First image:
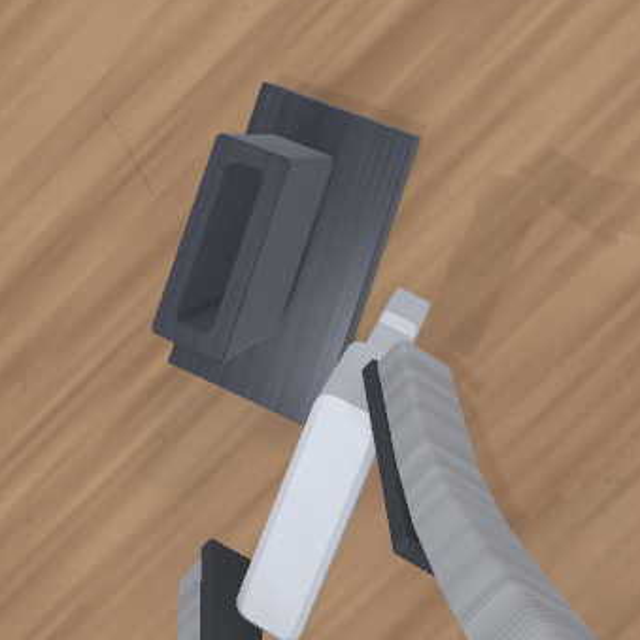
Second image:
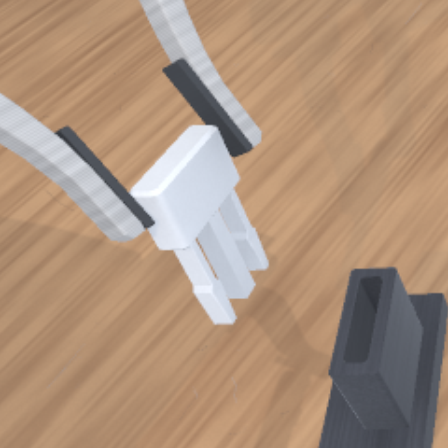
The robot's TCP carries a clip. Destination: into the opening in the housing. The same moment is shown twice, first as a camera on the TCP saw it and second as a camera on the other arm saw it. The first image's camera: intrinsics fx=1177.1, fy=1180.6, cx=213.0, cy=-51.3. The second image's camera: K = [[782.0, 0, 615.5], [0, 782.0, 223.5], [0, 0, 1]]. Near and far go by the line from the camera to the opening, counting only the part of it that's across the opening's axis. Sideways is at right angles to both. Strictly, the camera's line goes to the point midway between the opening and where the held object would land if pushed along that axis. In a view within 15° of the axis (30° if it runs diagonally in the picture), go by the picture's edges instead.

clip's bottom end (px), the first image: (385, 365)
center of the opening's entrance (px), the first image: (219, 246)
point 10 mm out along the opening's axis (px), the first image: (201, 251)
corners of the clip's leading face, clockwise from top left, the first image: (397, 286), (431, 303), (374, 442), (341, 425)
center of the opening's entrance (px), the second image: (363, 318)
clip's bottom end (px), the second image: (242, 292)
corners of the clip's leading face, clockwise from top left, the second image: (252, 264), (269, 263), (232, 324), (213, 324)
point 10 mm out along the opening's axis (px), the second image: (353, 299)
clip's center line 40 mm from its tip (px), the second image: (185, 180)
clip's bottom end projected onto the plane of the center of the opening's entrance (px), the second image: (253, 307)
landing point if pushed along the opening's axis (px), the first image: (394, 356)
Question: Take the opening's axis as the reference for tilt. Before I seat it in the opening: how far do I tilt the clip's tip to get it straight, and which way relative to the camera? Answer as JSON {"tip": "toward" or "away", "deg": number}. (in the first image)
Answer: {"tip": "away", "deg": 8}
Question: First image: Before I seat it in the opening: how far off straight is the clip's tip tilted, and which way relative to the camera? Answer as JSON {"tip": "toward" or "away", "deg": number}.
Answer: {"tip": "toward", "deg": 8}
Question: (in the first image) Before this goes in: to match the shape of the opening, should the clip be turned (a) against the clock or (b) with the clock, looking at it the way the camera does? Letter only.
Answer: a
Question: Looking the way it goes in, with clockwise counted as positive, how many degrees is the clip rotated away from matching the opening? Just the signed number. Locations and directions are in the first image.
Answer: +5
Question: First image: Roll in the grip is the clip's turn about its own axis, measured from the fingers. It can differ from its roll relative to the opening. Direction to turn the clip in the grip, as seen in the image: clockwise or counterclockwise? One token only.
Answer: clockwise
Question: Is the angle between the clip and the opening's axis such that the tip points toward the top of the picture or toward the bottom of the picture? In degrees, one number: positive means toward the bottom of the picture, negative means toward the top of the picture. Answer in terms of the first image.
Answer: -10
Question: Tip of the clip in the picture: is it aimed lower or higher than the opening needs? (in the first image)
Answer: higher
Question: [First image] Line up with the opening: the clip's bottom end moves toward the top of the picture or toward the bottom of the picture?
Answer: up
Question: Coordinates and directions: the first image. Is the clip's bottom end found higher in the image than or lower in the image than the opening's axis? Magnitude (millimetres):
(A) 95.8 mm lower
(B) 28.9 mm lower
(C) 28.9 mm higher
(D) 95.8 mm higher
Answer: B
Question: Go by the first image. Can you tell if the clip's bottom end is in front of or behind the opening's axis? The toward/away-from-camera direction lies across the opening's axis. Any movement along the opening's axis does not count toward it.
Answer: in front
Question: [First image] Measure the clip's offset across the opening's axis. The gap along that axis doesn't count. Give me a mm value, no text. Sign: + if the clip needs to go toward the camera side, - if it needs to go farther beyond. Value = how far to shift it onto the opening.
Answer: -18.6
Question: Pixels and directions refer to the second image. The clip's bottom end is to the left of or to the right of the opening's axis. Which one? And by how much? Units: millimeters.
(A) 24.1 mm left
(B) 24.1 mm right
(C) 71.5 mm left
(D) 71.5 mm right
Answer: A
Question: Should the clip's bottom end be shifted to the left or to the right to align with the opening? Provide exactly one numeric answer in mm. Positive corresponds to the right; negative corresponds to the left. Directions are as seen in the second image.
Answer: +24.1
